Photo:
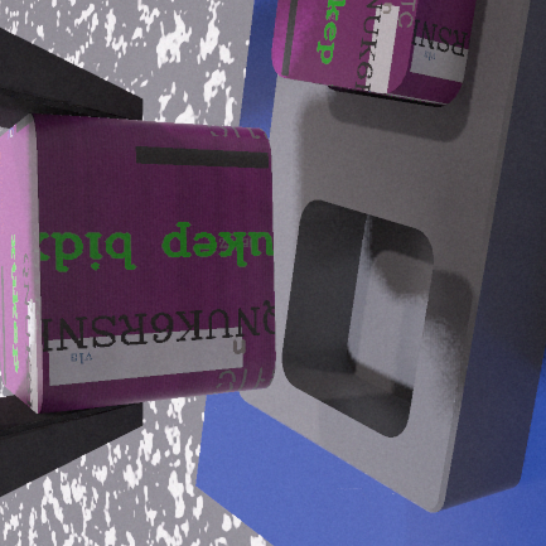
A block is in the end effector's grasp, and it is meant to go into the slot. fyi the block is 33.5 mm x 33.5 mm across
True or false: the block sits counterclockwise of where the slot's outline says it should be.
True.
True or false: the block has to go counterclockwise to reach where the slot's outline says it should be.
False.
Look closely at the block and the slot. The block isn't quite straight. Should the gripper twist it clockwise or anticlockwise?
clockwise
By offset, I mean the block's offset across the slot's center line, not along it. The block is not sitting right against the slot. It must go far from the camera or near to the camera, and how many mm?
Far from the camera, by 8 mm.
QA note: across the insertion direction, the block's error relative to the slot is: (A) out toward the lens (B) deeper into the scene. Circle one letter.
A
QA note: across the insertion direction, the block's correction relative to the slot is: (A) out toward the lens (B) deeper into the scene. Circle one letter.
B
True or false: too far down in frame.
False
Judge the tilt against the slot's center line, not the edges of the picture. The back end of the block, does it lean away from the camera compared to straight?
Yes
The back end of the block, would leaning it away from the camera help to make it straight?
No
